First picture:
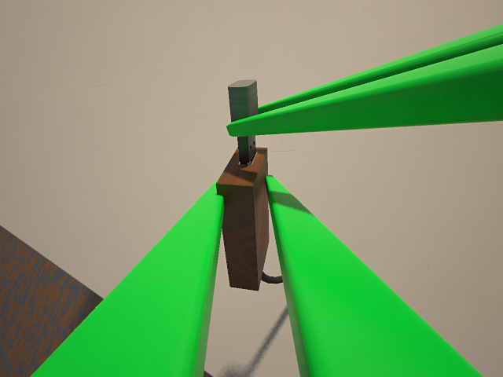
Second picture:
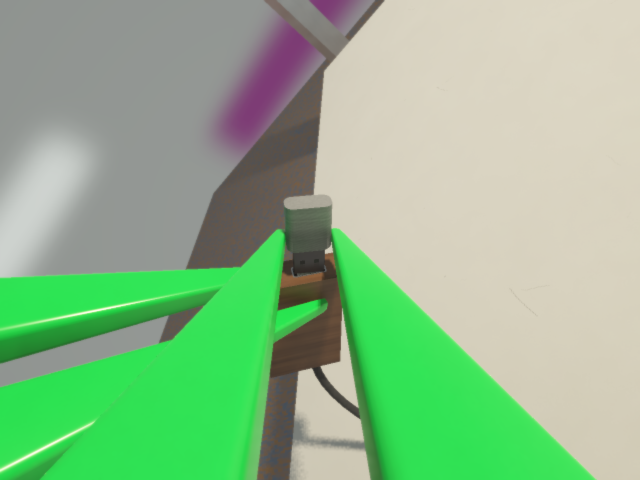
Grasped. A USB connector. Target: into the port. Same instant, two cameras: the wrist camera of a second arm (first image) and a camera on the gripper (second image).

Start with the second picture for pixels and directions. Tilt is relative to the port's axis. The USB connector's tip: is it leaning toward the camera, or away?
toward
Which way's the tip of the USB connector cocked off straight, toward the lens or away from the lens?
Toward
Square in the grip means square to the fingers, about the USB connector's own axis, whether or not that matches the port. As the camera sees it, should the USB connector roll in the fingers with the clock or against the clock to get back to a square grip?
with the clock
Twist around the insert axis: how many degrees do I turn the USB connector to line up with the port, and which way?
3.5°, counterclockwise
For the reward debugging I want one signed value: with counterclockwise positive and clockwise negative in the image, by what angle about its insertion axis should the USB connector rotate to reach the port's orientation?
3.5°
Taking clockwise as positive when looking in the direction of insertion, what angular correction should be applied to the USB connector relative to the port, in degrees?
-3.5°
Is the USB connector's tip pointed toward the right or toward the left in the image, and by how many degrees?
Toward the left, 1.9°
